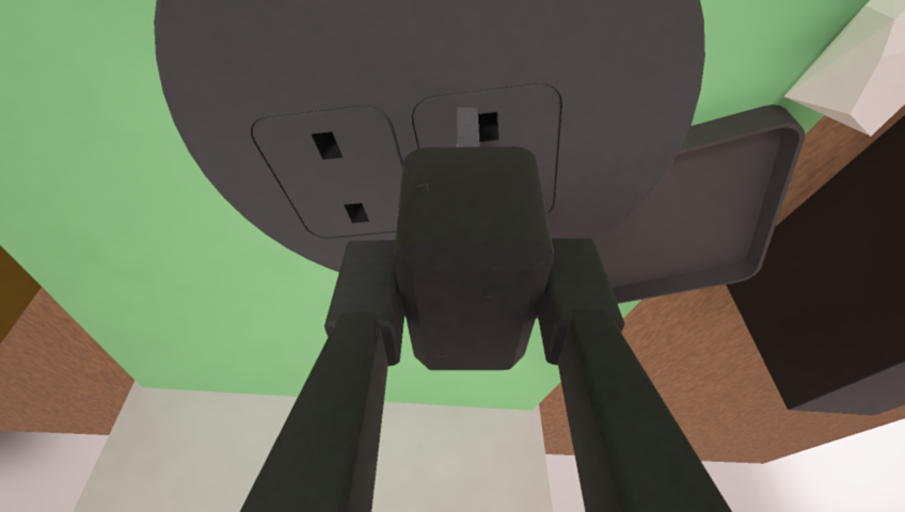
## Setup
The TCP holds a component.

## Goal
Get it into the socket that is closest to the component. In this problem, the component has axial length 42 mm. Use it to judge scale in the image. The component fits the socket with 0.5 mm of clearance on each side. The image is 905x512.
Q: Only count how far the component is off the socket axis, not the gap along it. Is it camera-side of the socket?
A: Yes.

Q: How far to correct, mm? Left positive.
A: -5.4 mm

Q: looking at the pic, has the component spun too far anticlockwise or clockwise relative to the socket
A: clockwise

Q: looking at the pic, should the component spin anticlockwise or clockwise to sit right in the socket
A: anticlockwise

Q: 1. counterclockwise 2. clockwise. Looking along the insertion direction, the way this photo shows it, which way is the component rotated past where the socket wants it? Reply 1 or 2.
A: 2

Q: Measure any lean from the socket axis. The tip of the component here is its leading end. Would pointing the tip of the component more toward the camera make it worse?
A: Yes

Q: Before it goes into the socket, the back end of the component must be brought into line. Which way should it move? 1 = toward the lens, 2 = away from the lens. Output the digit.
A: 1

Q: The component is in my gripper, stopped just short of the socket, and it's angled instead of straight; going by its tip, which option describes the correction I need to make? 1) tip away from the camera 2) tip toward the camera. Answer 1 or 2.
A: 1
